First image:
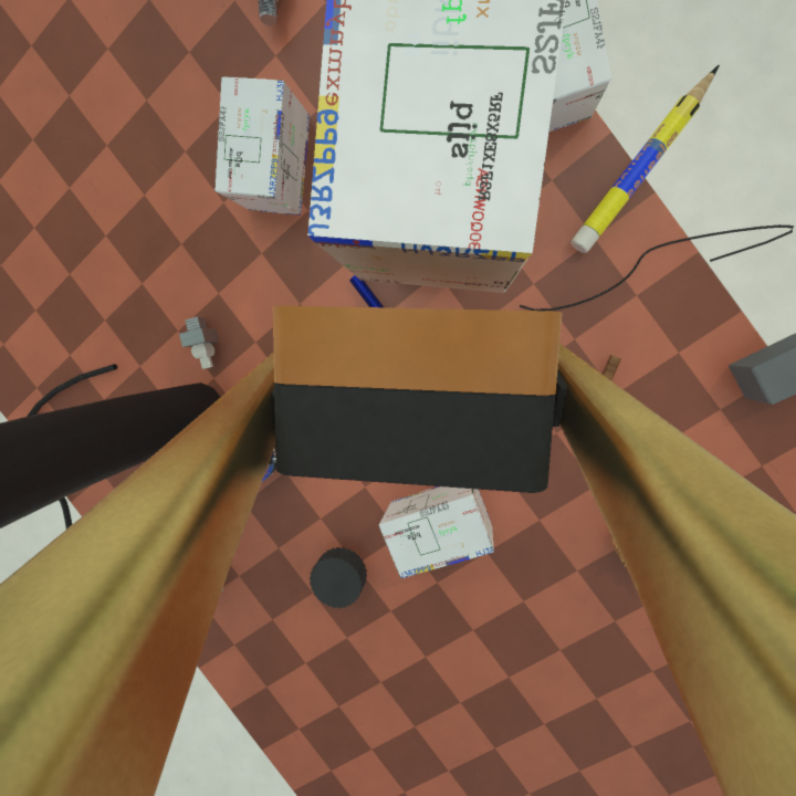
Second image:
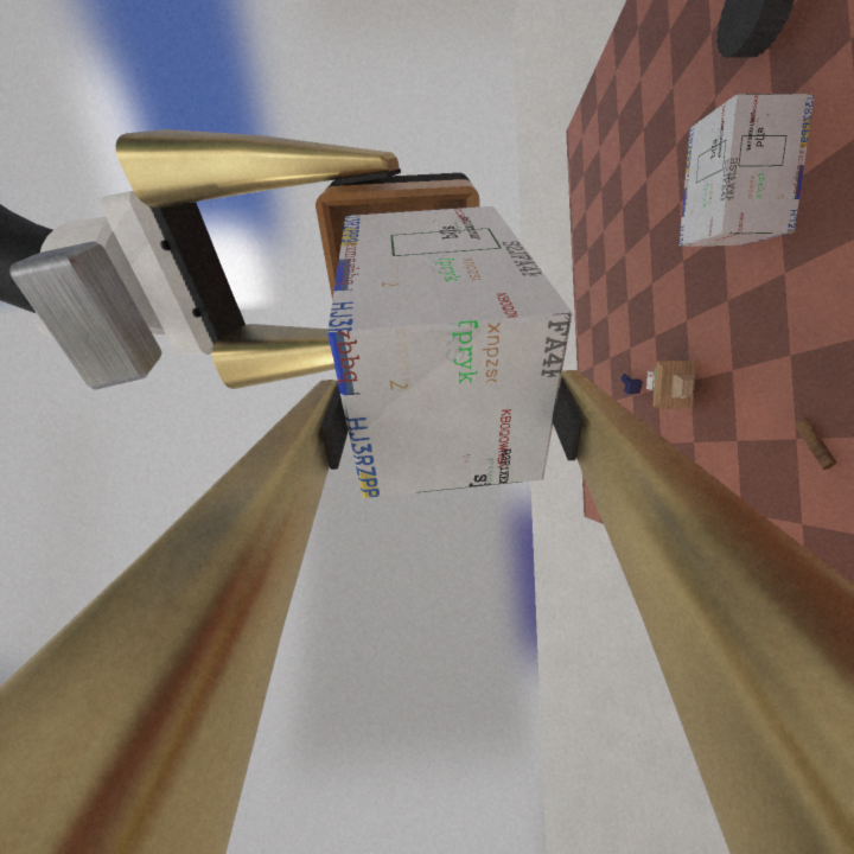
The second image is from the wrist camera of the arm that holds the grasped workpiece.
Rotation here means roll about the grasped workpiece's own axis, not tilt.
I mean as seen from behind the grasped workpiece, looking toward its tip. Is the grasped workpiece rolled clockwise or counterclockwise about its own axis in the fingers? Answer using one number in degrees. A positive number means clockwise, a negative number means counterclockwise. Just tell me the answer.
0
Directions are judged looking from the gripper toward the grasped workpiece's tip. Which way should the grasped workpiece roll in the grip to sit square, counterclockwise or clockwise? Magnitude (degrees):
0°
